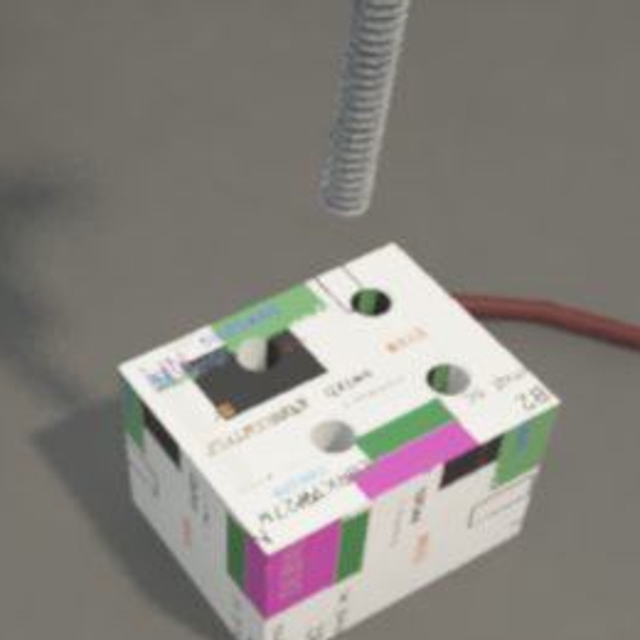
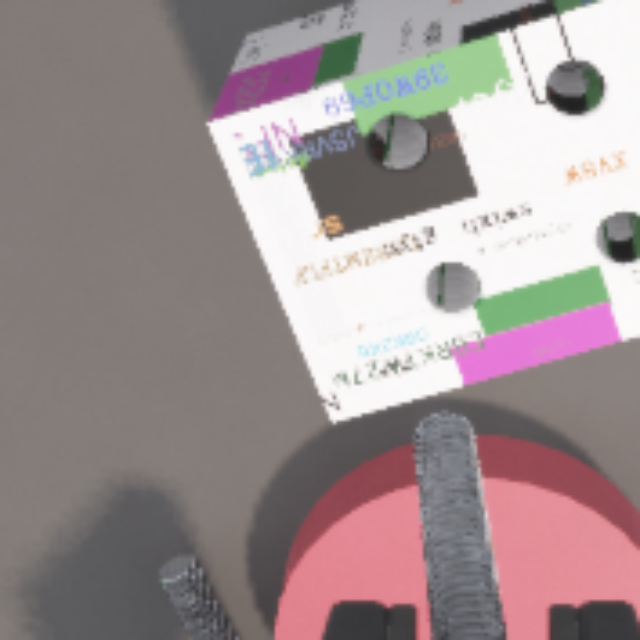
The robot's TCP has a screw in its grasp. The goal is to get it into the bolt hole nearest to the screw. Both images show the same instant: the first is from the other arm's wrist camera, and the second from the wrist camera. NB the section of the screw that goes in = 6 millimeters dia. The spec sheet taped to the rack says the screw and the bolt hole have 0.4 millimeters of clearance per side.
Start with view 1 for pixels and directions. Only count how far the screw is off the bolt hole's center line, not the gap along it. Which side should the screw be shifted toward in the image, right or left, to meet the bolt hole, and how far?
Right, 1.3 mm

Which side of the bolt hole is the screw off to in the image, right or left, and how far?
Left, 1.3 mm

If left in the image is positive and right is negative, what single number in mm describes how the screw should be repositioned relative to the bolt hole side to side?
-1.3 mm

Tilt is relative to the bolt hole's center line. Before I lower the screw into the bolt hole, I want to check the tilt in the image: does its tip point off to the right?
No

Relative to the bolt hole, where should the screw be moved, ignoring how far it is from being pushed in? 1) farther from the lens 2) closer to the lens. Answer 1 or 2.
2

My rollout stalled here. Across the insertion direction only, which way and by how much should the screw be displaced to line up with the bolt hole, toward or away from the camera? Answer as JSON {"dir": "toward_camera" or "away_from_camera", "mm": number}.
{"dir": "toward_camera", "mm": 3.3}

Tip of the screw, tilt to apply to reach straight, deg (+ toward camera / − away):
-3°
